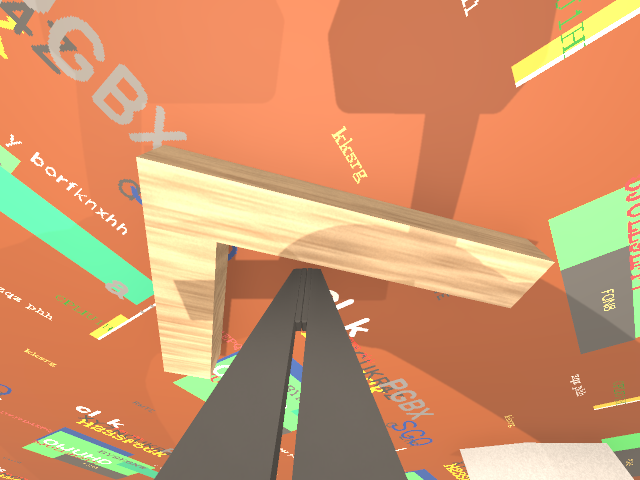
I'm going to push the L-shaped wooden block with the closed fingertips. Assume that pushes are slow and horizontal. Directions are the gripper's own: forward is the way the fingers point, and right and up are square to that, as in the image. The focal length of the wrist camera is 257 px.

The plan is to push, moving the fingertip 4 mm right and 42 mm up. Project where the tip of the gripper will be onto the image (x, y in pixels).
(314, 179)

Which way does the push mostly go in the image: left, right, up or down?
up

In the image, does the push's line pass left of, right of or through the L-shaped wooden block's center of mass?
Right of it

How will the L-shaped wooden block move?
It slides, and turns counterclockwise by about 15° (seen from above).

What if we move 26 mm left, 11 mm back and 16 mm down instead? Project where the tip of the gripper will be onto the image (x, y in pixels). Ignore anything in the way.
(250, 315)
